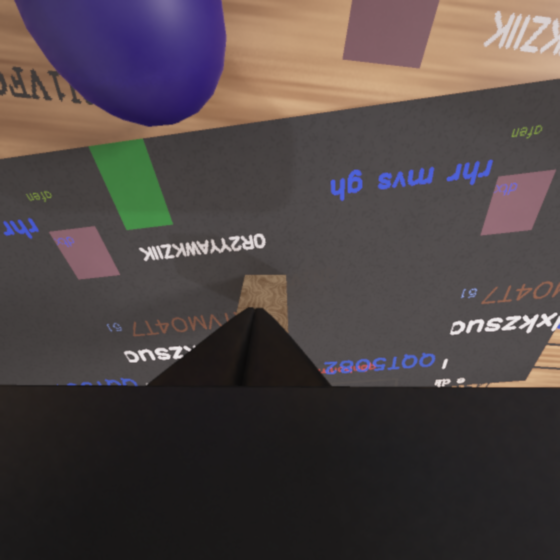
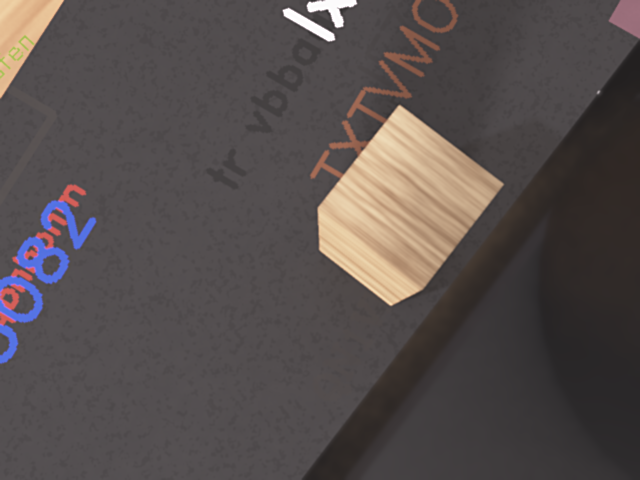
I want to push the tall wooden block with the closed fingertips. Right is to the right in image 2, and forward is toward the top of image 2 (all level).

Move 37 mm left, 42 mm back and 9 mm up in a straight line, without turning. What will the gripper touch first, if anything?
Nothing
